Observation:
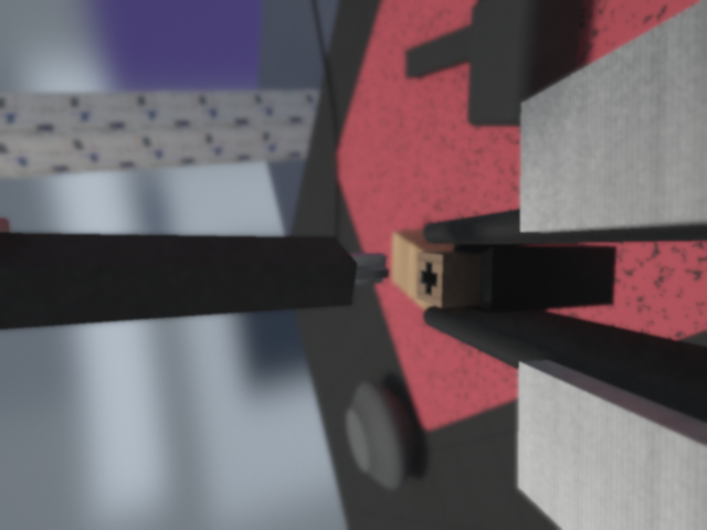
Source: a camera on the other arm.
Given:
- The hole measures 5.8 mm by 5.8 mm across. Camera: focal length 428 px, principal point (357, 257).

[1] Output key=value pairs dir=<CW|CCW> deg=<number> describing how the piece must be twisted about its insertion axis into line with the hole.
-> dir=CCW deg=17.7
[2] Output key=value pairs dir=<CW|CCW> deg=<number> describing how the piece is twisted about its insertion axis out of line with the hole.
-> dir=CW deg=17.7
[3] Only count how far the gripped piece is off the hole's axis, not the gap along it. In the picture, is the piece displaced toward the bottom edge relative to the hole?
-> No
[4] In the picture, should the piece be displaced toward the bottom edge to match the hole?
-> Yes
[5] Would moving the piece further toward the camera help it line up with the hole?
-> No
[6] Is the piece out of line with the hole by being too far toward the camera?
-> Yes
